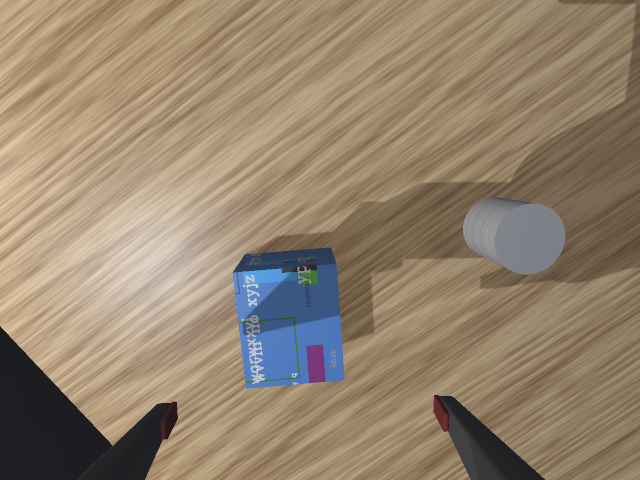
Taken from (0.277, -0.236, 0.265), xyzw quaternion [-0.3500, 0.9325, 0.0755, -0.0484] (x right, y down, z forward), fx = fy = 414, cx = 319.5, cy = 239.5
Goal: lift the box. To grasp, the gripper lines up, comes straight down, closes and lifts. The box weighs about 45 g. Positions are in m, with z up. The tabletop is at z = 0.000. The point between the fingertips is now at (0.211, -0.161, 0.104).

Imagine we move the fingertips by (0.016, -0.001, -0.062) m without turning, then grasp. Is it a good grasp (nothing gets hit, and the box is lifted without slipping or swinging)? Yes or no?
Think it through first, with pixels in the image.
Open fingertips: (189, 328) and (381, 324)
Their height above the table: 0.043 m
Way in: clear.
The fingers overlap it by 0.004 m from their tips.
Width at the pads: 0.056 m
Once gripped, the pads press on it head-on.
Weight: about 45 g
Center of mass: (291, 313), 0.001 m horizontally from the middle of where it's gripped
The pads can hold that.
Answer: Yes

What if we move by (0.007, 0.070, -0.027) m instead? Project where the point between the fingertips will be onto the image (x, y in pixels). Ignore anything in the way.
(205, 465)
